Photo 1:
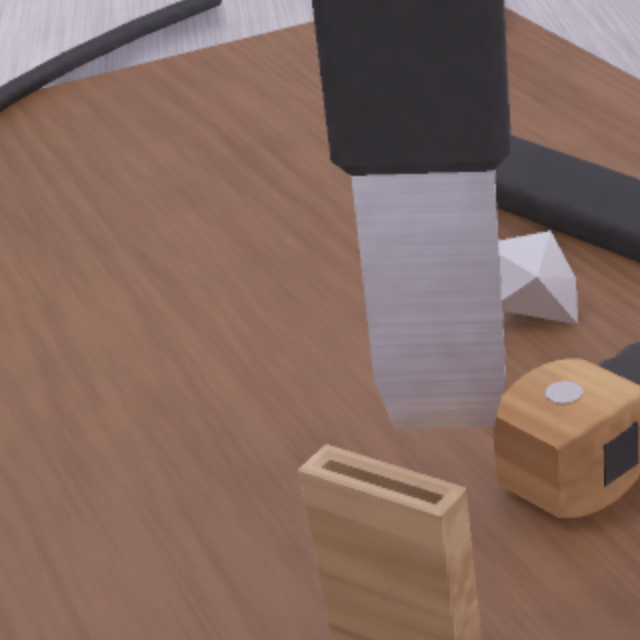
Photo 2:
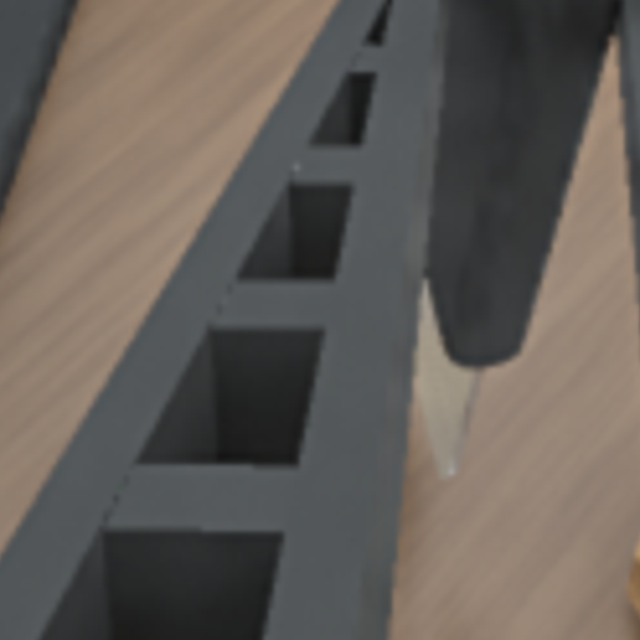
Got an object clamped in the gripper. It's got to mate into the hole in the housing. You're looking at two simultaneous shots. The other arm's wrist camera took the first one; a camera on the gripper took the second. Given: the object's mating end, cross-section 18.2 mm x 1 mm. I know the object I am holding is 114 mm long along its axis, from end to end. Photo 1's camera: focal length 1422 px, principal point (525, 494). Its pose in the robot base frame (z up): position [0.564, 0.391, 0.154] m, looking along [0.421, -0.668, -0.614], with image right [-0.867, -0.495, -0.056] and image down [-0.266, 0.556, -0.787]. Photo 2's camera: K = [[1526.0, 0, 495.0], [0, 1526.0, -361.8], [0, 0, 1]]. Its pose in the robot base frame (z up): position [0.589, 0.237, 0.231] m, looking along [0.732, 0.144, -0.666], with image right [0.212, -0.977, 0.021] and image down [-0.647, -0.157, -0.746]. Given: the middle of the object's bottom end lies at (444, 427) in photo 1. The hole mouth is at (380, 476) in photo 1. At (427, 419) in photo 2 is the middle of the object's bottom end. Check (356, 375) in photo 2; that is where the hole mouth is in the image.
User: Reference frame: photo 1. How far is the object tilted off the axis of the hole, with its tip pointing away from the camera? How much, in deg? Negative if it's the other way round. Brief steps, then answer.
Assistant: If it were straight, the object would be seen about 55° from end-on
It's seen about 61° from end-on
Its upper end leans 61 - 55 = 6° farther from the camera, so its tip points closer to the camera
Final answer: -6
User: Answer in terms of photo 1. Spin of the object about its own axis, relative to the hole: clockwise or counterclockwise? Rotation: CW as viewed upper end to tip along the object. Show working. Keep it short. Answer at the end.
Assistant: Across its tip, its midline runs from (395, 428) to (493, 426)
Matched to the hole, that would run from (403, 416) to (486, 438)
So it's rolled about 29° counterclockwise
Final answer: counterclockwise
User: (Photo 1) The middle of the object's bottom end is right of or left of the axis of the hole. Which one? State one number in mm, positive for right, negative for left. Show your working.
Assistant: Tip at (444, 427), hole at (380, 476)
Gap along the axis ≈ 3.2 mm
Pushed straight in, it lands at (446, 445)
Its miss has a component of 69.0 px right
Scale that way ≈ 7.12 px/mm
Offset = 69.0 / 7.12 = 9.7 mm
Final answer: 9.7
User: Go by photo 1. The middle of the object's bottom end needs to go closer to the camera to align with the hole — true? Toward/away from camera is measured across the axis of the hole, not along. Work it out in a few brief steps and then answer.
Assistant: Photo 1: tip at (444, 427), hole at (380, 476)
Photo 2: tip at (427, 419), hole at (356, 375)
Let g be the gap along the axis, d the offset away from photo 1's camera, and s the offset to the right in photo 1
s ≈ 9.7 mm
In photo 1 it looks 5.6 mm out along the axis: 0.8 g + 0.6 d - 0.02 s = 5.6
In photo 2 it looks 7.9 mm across the axis (right is positive): 0.96 d + 0.28 s = 7.9
Solving: g = 3.2 mm, d = 5.4 mm
Final answer: yes
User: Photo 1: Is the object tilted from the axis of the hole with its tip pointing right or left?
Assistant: left
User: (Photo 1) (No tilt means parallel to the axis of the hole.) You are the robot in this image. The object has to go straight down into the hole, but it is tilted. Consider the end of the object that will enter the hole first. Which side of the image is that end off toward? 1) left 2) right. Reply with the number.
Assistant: 1
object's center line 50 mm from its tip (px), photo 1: (414, 72)
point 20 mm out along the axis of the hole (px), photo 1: (362, 354)
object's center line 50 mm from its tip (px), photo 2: (471, 208)
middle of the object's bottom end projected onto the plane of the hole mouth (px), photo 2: (427, 430)
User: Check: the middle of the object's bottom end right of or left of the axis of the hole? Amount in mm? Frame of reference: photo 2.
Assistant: right, 8.3 mm
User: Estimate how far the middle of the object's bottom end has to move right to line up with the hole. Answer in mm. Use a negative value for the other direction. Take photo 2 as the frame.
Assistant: -8.3
